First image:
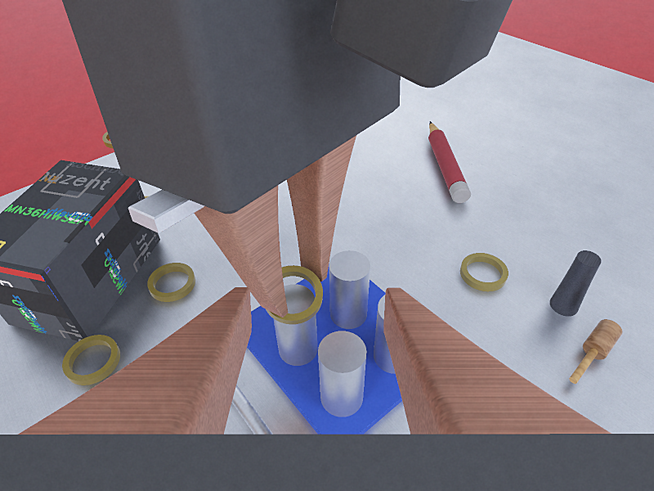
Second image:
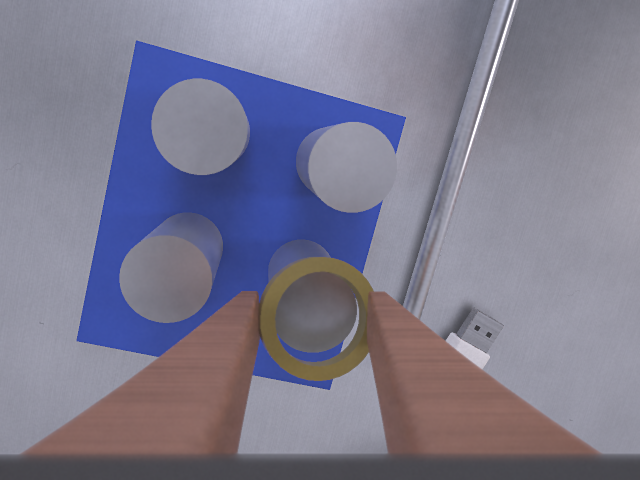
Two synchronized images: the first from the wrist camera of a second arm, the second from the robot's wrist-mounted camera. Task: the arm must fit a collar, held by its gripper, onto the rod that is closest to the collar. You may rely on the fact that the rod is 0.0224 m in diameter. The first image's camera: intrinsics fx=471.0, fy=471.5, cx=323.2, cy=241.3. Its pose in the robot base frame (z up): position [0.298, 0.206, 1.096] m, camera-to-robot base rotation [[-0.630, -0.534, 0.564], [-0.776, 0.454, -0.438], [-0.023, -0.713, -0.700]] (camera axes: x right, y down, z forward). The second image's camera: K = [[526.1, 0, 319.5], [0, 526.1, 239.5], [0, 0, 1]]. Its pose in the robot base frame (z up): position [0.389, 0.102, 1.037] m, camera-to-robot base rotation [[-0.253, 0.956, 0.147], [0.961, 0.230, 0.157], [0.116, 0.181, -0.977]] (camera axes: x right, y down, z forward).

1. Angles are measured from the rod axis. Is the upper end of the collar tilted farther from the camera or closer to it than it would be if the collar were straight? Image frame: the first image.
closer

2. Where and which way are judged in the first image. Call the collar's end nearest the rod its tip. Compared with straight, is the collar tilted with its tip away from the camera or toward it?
It's tilted with its tip away from the camera.
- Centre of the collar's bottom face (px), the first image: (292, 296)
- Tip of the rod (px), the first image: (293, 301)
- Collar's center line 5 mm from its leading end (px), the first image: (292, 292)
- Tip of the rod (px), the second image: (314, 311)
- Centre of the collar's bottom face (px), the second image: (316, 316)
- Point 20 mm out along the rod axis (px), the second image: (324, 340)
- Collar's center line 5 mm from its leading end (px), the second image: (321, 318)
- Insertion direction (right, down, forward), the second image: [-0.12, -0.18, 0.98]
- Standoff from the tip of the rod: 3.8 mm
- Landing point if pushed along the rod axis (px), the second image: (314, 311)
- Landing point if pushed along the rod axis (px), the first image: (293, 301)

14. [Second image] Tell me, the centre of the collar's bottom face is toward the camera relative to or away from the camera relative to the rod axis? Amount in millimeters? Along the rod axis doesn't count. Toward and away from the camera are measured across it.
0.1 mm toward
